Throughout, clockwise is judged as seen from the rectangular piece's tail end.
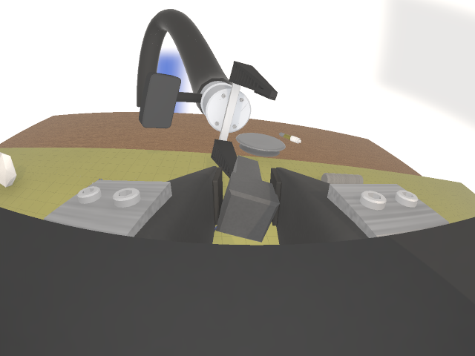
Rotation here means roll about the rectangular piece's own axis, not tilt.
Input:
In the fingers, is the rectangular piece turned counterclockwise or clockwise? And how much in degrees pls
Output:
Clockwise, 17°

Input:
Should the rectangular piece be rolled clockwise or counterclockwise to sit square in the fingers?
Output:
Counterclockwise
